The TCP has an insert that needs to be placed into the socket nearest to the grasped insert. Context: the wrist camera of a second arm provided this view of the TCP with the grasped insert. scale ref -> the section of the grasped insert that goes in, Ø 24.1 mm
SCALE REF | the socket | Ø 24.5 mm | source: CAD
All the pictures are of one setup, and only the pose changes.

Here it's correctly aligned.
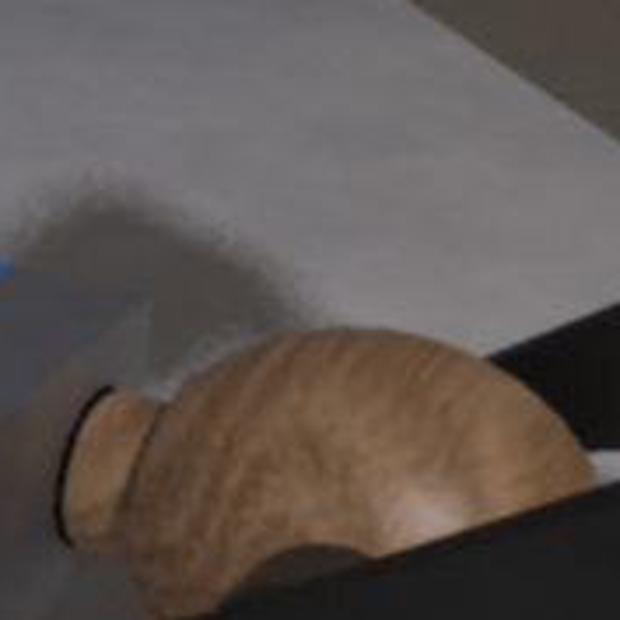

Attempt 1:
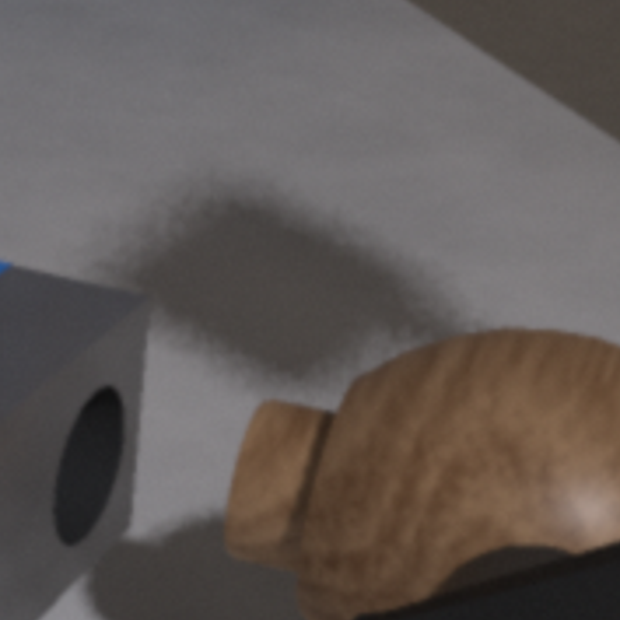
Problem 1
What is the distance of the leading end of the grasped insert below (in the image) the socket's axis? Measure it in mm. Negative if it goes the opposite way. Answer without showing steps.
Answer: -4.4
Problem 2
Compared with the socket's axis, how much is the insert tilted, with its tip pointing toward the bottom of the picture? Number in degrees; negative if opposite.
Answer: 3
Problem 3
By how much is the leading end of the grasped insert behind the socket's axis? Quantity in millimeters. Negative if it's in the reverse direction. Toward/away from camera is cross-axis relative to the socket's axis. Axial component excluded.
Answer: 10.8
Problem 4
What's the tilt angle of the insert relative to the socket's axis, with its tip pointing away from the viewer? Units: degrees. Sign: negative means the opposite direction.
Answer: -5
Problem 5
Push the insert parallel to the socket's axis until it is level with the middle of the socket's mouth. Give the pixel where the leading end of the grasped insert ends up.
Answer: (122, 445)
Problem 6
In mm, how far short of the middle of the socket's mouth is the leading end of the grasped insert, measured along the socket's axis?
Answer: 20.8 mm

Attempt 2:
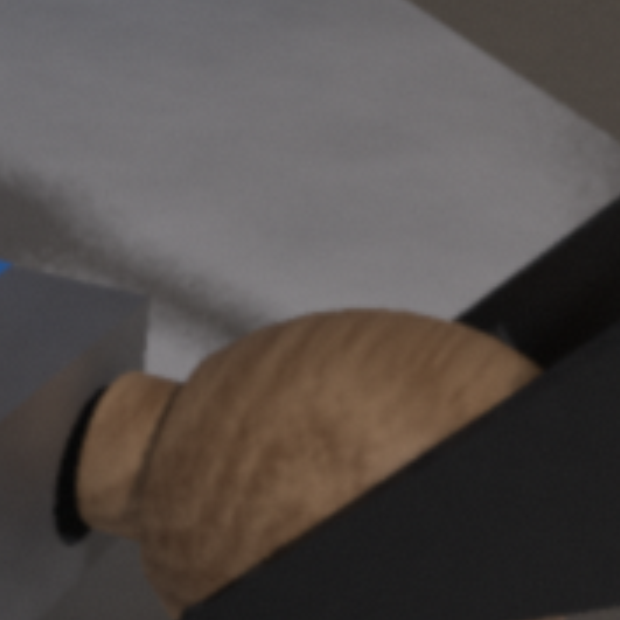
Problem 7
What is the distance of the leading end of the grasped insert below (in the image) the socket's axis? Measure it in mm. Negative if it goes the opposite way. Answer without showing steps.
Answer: -3.3
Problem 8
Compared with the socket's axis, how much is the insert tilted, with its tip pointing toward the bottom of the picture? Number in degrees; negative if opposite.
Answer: 0
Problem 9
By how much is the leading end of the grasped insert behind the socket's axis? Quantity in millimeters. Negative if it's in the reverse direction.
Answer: 2.1
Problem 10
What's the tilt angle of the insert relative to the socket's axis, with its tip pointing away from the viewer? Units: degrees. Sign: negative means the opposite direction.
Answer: -1
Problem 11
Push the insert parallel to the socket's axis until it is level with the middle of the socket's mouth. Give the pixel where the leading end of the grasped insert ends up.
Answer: (100, 446)
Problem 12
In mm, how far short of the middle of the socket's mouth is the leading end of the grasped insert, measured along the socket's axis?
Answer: 1.7 mm

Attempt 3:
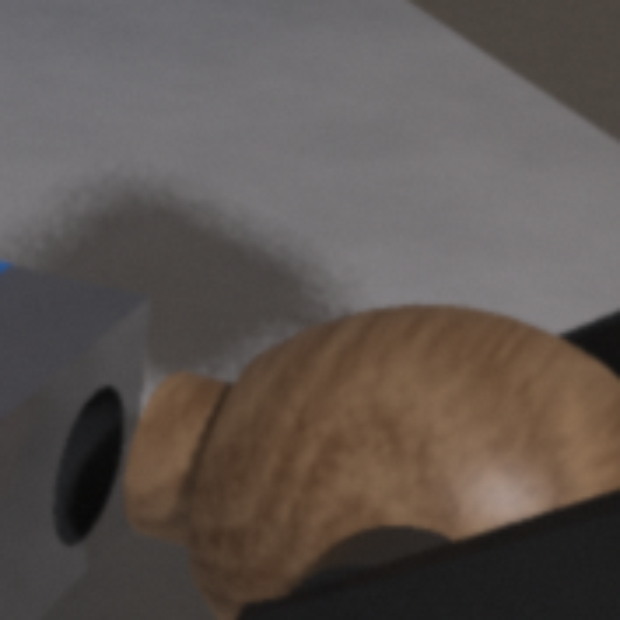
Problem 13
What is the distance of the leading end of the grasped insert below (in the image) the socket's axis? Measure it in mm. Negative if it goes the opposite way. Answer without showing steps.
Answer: -4.6
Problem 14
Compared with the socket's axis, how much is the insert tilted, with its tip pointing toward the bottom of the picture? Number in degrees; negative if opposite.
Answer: 0
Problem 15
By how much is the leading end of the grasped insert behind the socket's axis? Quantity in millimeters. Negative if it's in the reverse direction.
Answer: -2.6
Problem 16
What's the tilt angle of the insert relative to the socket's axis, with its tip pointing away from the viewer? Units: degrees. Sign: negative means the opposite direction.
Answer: 0
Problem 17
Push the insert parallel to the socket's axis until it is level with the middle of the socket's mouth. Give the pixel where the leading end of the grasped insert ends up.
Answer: (92, 434)
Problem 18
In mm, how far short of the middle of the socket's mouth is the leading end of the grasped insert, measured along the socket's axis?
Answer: 10.5 mm
